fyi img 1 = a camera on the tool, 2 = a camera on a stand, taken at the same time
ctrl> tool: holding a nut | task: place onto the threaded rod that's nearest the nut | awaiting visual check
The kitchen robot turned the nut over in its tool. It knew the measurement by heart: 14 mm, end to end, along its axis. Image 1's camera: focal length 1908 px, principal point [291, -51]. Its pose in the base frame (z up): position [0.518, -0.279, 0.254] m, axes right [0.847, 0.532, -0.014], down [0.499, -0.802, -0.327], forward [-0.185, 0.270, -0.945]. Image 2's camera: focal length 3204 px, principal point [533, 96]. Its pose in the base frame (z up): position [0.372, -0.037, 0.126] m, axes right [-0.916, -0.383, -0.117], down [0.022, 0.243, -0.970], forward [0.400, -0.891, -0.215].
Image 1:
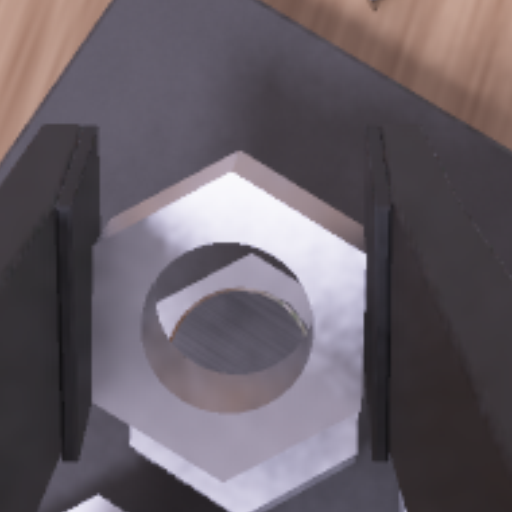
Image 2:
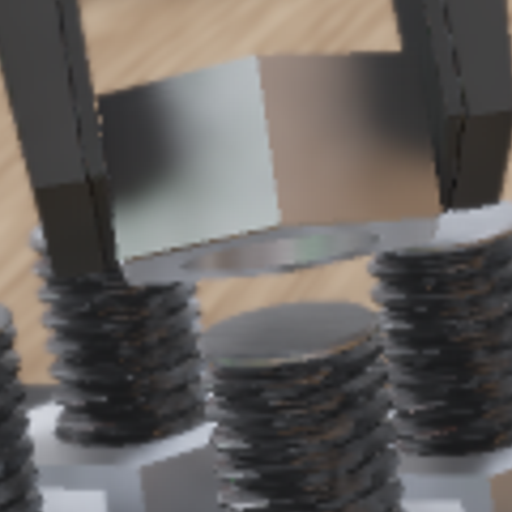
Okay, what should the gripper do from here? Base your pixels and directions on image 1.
Tilt the nut's top 22° toward the top of the picture, pivoting on its lower end. Move the nut 6 mm toward the bottom of the picture. Then guide it straight on.
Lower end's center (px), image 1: [235, 294]
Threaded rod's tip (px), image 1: [239, 360]
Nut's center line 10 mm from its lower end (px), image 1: [229, 318]
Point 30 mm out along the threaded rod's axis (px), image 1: [225, 319]
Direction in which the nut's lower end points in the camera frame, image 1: [0.03, -0.05, 1.00]
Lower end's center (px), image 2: [281, 252]
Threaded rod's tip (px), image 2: [287, 326]
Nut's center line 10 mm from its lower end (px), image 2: [264, 132]
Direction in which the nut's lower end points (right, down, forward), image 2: [0.15, 0.97, -0.16]
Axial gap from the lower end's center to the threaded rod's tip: 8 mm
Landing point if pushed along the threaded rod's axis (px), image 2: [294, 344]
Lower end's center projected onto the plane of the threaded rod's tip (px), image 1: [238, 306]
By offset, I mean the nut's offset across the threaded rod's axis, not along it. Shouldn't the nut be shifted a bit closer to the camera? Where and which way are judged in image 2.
No
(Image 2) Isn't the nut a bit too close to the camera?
Yes
